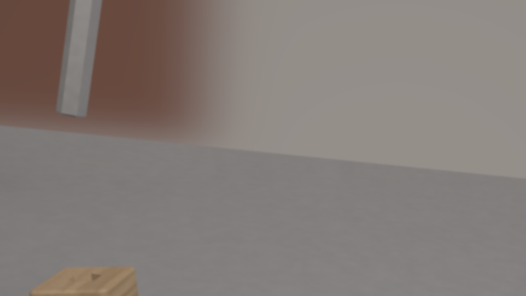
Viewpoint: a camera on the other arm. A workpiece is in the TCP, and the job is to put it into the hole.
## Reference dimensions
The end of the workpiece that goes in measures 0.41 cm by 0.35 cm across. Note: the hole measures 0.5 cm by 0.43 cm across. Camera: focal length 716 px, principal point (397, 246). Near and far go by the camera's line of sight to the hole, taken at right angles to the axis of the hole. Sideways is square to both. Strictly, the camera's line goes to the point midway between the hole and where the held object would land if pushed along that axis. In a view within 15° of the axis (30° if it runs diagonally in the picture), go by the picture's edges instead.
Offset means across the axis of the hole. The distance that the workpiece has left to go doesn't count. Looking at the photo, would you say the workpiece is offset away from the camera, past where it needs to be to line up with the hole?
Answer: No
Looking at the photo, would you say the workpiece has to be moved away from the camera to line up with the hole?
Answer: Yes
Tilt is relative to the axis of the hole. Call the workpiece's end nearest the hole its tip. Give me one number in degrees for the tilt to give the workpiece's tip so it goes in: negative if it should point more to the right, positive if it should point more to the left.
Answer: -14.0°
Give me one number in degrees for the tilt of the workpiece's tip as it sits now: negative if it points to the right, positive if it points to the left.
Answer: +14.0°
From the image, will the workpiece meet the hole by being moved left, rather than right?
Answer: Yes
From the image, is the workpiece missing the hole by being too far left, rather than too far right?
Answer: No
